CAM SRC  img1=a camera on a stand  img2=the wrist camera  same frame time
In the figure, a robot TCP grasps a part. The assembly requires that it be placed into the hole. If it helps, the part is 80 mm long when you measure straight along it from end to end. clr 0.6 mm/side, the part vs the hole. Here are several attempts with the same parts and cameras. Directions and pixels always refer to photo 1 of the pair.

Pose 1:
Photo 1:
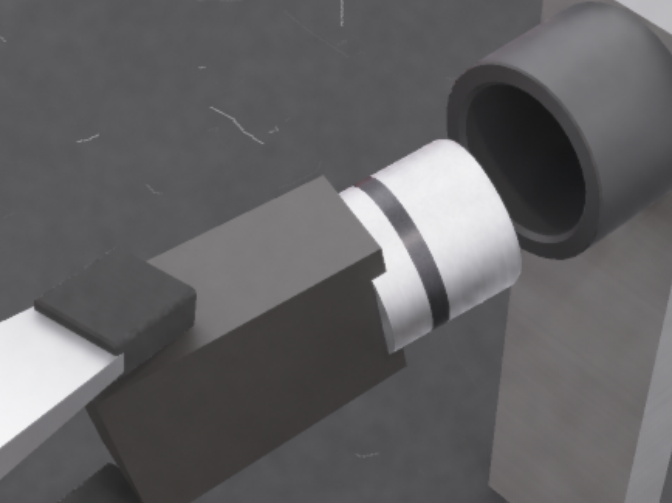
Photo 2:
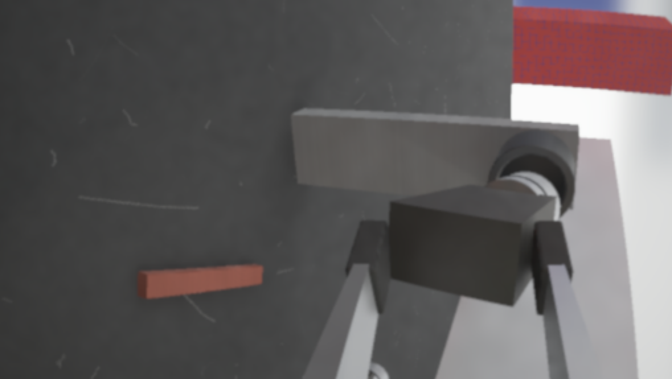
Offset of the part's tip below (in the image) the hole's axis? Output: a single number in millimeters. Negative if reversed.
3.0
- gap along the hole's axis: 13.9 mm

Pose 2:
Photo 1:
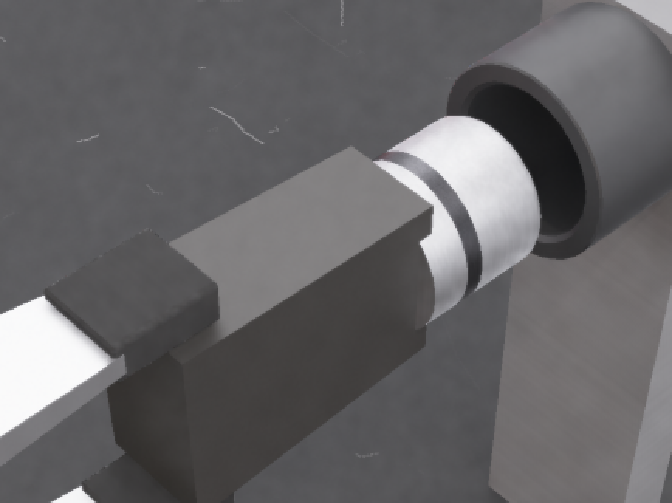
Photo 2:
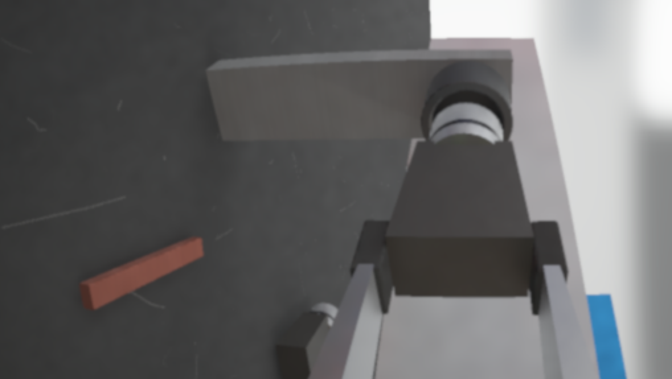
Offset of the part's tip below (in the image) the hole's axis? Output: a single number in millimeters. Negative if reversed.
0.0
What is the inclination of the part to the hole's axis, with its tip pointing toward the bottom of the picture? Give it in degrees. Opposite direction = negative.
0
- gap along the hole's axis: 9.4 mm

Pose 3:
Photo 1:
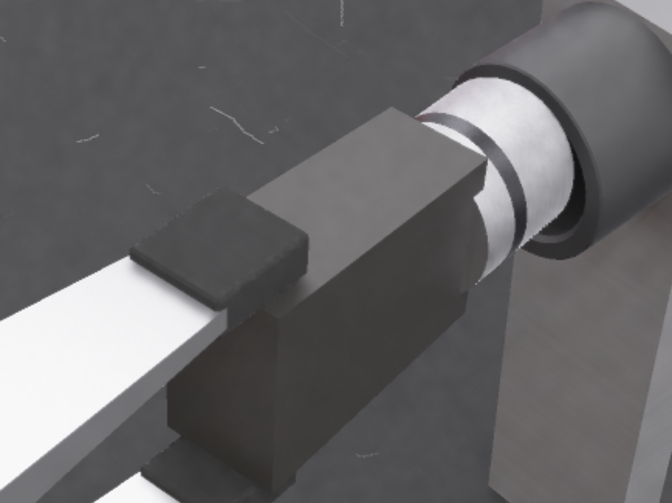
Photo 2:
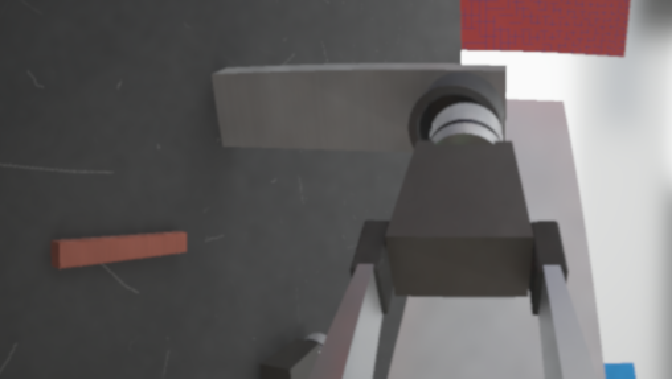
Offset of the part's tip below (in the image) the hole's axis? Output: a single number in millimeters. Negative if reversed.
-3.2
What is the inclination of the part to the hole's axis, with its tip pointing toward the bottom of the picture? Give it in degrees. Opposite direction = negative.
-4
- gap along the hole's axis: 3.8 mm

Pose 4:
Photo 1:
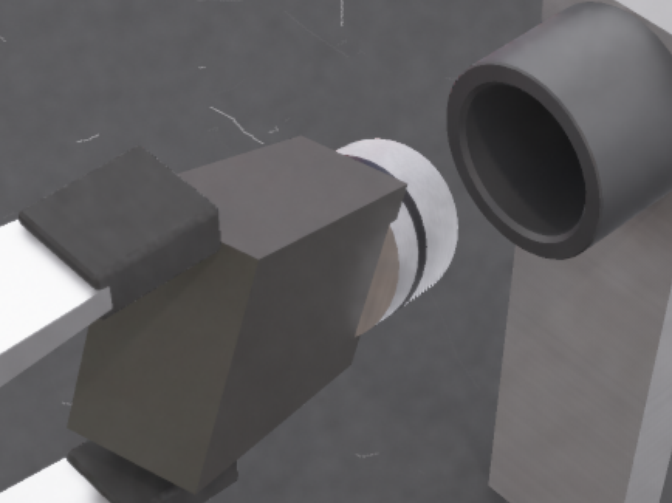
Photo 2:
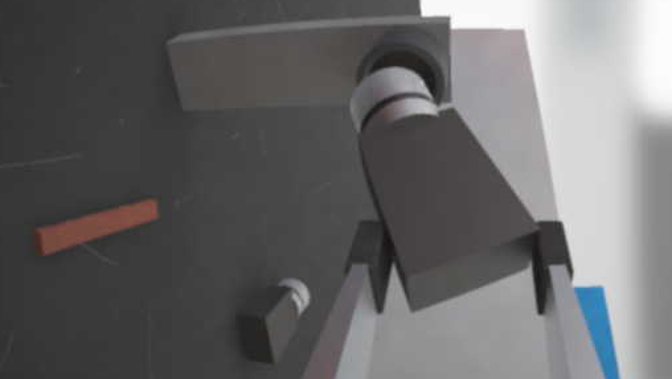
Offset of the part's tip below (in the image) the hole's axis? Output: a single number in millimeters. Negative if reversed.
-4.8
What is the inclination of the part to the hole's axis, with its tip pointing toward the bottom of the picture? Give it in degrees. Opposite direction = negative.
1
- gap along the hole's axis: 28.7 mm

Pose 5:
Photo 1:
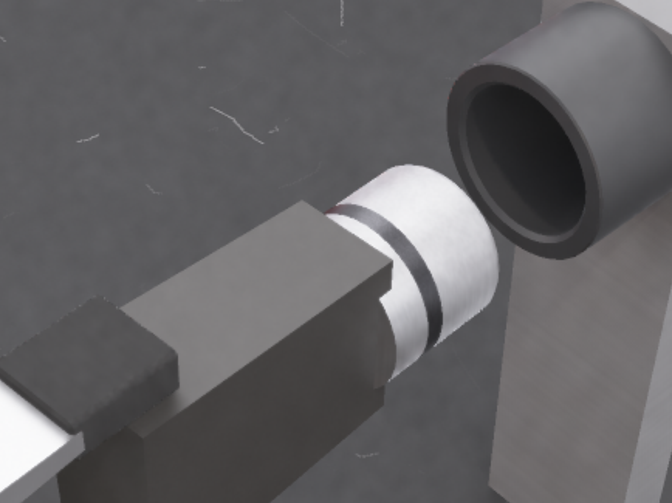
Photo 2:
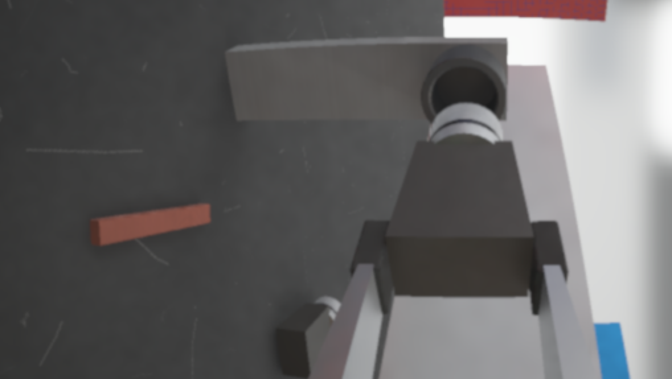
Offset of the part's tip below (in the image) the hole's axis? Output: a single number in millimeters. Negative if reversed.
3.0
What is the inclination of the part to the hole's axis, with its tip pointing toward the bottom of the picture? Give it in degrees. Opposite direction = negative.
-2
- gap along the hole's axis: 27.5 mm

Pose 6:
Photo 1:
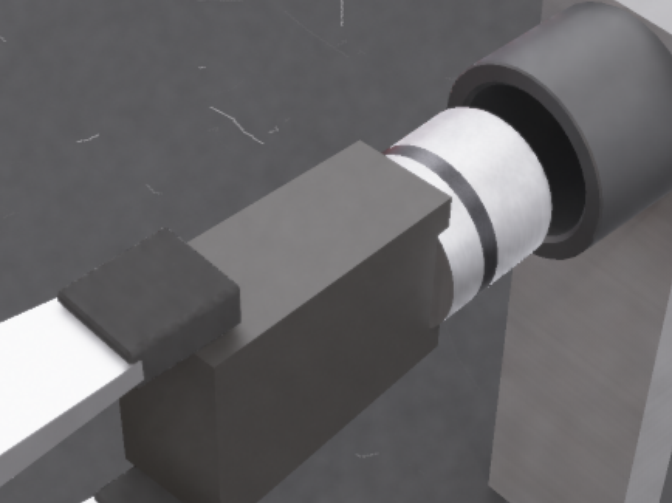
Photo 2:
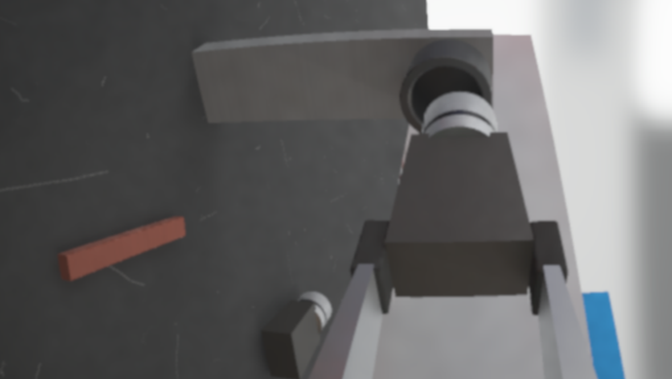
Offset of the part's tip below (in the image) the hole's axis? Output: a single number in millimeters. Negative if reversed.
-0.5
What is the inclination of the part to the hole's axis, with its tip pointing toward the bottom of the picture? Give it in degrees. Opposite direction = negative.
-3
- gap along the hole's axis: 13.1 mm
